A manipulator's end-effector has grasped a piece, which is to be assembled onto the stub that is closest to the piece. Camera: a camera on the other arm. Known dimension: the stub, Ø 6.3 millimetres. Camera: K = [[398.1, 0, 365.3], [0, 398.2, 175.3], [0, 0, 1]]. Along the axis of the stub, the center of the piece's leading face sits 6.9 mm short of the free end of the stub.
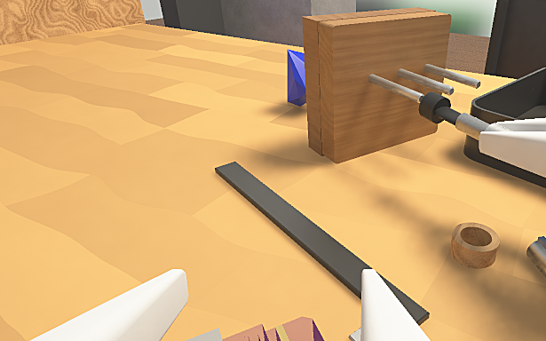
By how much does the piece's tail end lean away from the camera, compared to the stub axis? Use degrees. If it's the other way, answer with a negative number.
3

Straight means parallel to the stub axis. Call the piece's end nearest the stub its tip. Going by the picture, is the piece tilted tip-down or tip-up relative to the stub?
tip-up

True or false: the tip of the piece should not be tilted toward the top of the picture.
True

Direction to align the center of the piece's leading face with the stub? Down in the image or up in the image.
up
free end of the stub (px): [421, 98]
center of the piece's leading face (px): [428, 104]
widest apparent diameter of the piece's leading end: 27 px
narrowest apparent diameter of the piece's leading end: 16 px
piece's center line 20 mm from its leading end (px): [451, 116]
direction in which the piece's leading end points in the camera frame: [-0.61, -0.47, 0.64]
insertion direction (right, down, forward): [-0.60, -0.42, 0.69]
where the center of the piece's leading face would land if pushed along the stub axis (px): [420, 101]
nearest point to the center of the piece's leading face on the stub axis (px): [429, 101]
